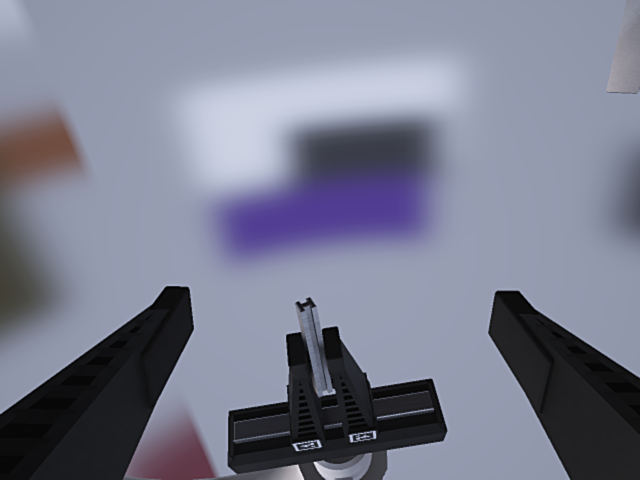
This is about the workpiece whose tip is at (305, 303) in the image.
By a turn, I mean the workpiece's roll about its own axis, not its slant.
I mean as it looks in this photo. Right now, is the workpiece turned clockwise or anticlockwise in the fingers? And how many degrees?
Anticlockwise, 18°

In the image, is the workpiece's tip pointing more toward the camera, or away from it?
Toward

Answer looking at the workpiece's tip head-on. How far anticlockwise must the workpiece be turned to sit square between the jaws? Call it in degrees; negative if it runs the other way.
-18

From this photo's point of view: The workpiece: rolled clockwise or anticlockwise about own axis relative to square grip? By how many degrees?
Anticlockwise, 18°
